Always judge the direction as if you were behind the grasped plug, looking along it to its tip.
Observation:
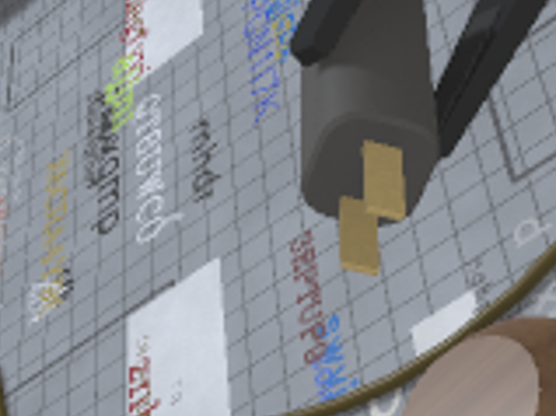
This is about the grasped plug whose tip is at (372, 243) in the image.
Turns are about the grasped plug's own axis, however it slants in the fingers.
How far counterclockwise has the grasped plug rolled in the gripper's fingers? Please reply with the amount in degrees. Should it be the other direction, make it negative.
-27
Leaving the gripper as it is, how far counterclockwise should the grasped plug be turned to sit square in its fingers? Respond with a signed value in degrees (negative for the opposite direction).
27
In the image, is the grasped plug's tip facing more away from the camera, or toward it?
toward
